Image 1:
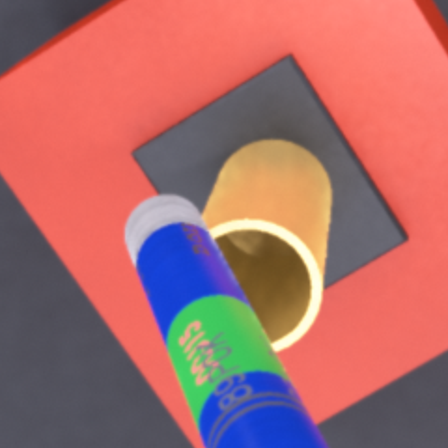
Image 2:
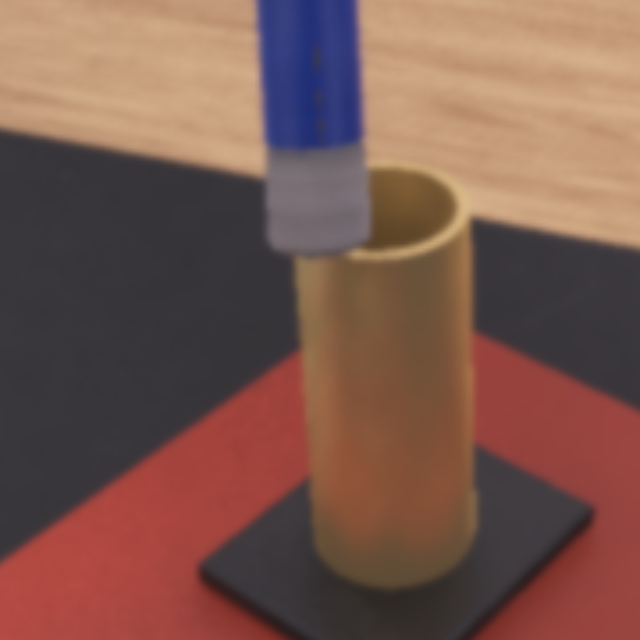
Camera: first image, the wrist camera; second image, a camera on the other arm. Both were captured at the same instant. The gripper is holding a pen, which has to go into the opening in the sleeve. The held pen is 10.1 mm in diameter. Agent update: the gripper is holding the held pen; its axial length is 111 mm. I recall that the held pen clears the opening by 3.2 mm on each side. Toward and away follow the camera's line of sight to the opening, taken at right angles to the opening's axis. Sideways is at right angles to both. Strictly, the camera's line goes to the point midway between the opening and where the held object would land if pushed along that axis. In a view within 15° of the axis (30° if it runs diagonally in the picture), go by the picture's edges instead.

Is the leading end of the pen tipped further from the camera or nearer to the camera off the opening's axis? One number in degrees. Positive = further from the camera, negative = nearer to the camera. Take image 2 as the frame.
-18
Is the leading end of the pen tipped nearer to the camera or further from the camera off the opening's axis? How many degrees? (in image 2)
18° nearer
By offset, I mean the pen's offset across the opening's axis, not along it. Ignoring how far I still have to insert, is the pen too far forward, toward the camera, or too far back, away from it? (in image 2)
It's too far forward.
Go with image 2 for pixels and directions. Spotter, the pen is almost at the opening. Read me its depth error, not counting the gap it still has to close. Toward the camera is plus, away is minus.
+12.6 mm
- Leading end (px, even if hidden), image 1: (163, 229)
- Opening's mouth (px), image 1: (249, 288)
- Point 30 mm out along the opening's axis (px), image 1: (226, 378)
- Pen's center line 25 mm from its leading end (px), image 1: (199, 307)
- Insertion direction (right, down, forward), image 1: [0.00, -0.26, 0.97]
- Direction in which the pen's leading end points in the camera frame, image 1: [-0.30, -0.32, 0.90]
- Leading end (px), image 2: (320, 246)
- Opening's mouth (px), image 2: (381, 207)
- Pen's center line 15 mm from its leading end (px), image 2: (312, 100)
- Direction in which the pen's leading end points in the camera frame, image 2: [0.04, 0.99, 0.15]
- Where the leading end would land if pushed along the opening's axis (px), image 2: (322, 279)
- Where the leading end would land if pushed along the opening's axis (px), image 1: (167, 220)
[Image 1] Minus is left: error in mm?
-13.2 mm
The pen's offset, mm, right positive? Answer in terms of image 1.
-13.2 mm
